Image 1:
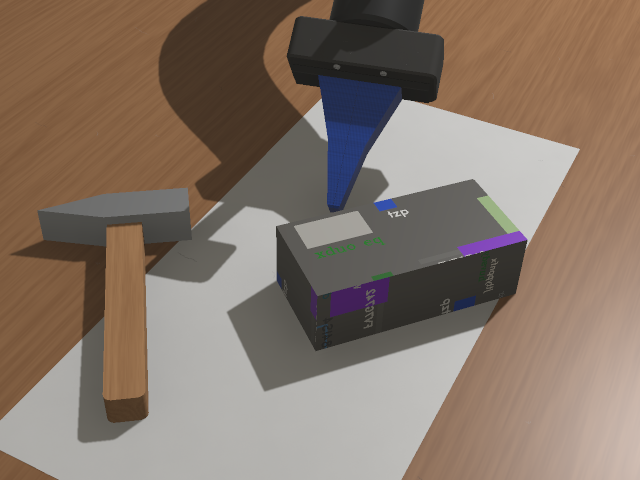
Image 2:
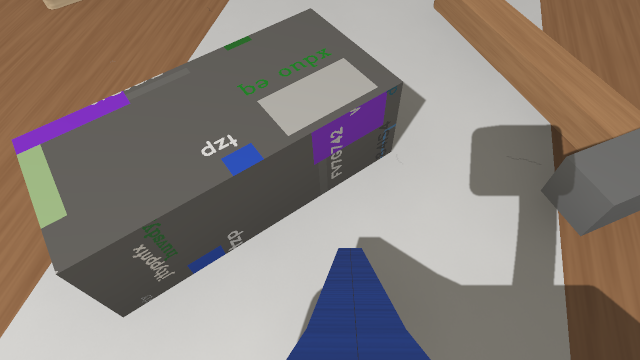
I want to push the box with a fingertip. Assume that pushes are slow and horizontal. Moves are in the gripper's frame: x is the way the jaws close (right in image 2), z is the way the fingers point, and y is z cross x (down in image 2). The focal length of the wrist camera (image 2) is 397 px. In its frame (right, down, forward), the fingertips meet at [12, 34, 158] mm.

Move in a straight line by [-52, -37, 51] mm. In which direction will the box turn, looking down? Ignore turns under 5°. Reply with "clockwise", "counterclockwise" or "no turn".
counterclockwise
